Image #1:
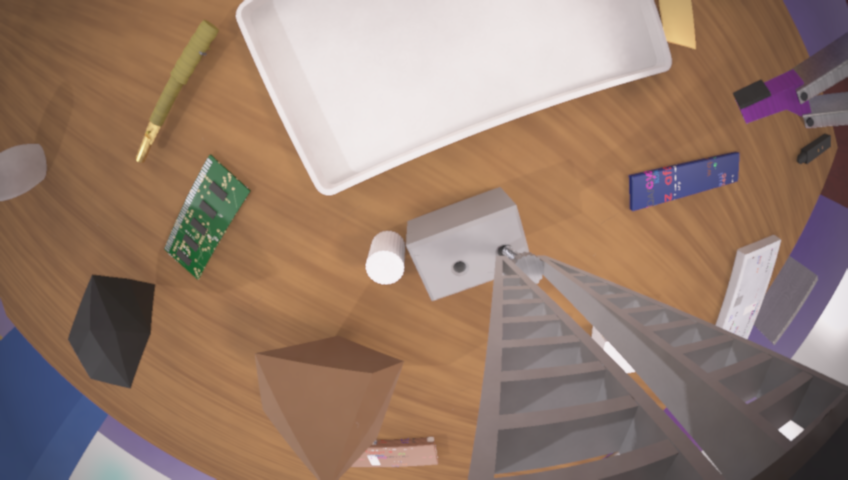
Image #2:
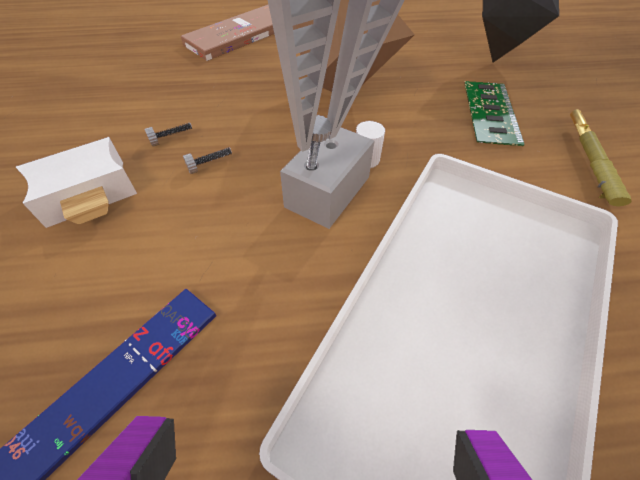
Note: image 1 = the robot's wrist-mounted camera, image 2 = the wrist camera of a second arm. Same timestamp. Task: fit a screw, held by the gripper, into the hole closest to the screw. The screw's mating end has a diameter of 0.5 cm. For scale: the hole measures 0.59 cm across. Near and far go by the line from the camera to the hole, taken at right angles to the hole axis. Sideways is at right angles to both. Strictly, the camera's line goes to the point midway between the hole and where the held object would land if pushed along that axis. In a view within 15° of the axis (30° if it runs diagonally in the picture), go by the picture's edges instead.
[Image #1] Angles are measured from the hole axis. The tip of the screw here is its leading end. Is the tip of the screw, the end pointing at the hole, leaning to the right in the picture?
No
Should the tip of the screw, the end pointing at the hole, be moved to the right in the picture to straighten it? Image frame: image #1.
Yes
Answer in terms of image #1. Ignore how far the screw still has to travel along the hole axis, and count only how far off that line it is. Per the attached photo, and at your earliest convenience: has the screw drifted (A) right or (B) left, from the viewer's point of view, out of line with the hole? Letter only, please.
A
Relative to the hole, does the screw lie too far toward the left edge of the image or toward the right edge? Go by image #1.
It lies too far toward the right edge.
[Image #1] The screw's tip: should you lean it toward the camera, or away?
toward
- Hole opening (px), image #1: [504, 252]
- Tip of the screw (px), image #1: [507, 251]
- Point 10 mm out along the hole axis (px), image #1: [510, 263]
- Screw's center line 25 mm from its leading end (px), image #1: [525, 268]
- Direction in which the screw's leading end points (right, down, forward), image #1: [-0.01, -0.21, 0.98]
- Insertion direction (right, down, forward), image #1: [-0.02, -0.41, 0.91]
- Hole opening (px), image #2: [311, 165]
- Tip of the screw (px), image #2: [311, 165]
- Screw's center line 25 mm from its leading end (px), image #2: [317, 131]
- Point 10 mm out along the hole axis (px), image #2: [311, 150]
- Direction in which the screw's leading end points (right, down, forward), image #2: [-0.14, 0.46, 0.88]
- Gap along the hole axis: 1 mm
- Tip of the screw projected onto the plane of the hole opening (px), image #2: [311, 167]
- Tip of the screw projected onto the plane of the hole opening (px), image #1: [507, 249]
